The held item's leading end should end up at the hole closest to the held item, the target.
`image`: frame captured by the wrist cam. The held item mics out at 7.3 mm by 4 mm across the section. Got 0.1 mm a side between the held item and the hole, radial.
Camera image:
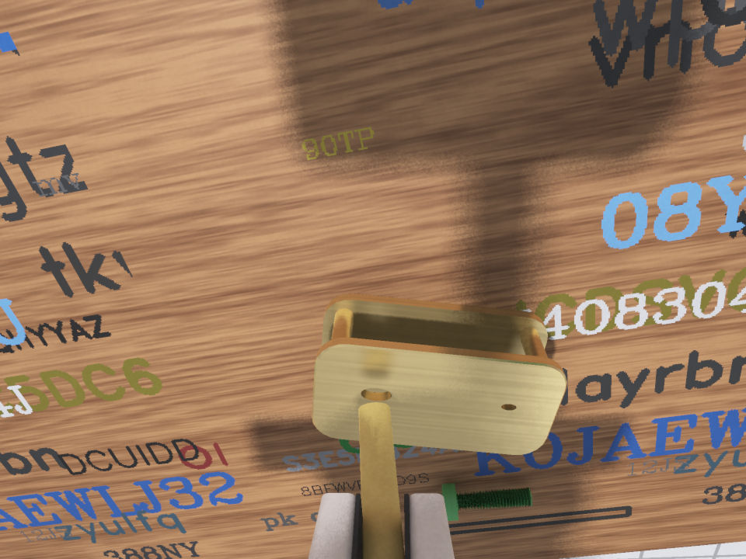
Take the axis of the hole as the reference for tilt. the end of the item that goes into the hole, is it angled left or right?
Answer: left
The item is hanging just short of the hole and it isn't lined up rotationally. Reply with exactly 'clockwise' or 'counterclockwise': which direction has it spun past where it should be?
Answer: counterclockwise
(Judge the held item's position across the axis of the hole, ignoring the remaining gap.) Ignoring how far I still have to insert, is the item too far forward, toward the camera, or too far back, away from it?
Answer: It's too far forward.
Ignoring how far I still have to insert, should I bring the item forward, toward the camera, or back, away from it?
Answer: I should bring it back.
